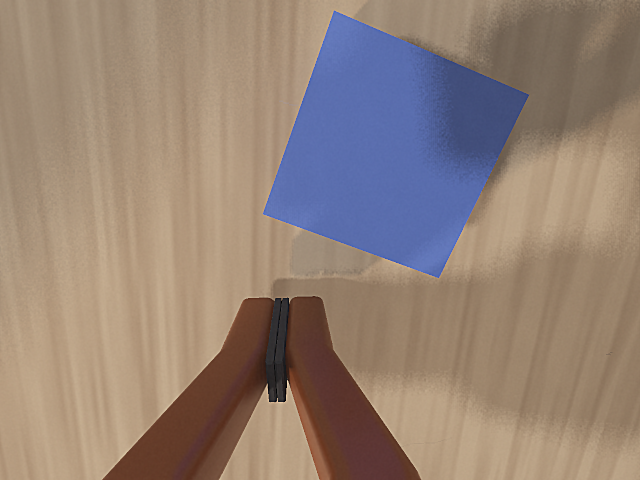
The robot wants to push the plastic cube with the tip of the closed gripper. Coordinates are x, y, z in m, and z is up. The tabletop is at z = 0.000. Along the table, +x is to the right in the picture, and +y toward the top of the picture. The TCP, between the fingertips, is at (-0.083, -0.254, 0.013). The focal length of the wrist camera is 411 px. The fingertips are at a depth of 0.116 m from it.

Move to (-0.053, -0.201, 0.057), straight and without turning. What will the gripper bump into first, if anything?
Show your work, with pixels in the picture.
Path of the gripper's tip: (283, 315) to (459, 116)
Height above the table: 0.013 m to 0.057 m
After 0.029 m, a finger hits the plastic cube at (370, 242).
Answer: The plastic cube
